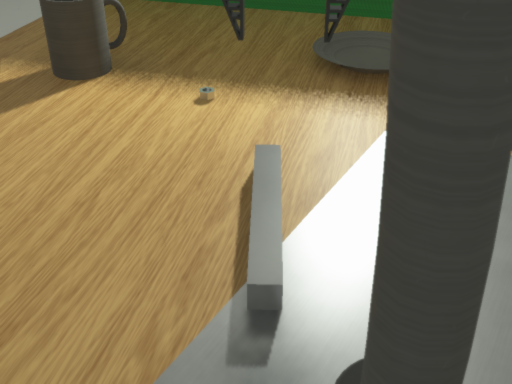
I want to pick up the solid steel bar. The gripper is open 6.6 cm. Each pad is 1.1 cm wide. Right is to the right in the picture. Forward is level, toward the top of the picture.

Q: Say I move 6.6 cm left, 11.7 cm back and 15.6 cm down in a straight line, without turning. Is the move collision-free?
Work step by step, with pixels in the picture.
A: Path of the gripper's tip: (283, 39) to (201, 278)
Height above the table: 16.3 cm to 0.6 cm
After 18.1 cm, a finger hits the solid steel bar at (252, 254).
Answer: No
